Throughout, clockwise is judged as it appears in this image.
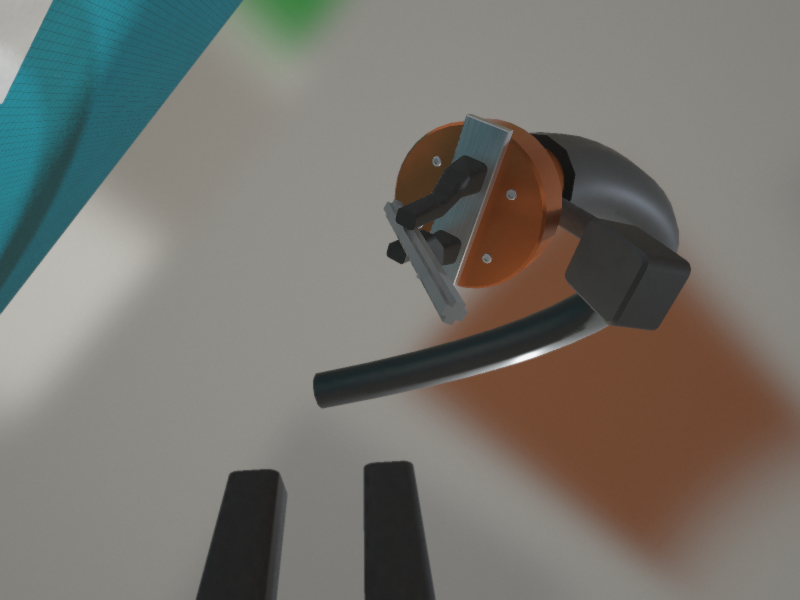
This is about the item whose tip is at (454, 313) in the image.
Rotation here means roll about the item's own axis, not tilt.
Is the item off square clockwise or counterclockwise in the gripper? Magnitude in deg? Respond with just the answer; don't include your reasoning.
Clockwise, 16°
